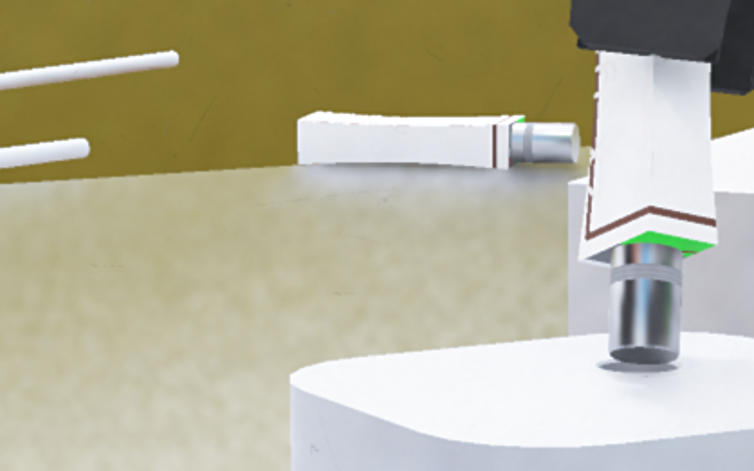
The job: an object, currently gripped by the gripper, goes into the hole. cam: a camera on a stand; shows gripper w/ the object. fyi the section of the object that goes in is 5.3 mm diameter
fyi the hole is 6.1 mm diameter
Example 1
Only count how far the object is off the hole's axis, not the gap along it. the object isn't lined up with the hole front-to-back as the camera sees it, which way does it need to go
back, away from the camera
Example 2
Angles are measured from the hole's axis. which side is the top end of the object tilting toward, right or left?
right
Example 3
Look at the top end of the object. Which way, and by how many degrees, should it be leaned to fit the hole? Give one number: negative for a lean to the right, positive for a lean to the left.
+2°
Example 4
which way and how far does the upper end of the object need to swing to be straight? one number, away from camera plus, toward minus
-25°
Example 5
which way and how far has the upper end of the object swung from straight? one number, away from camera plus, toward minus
+25°
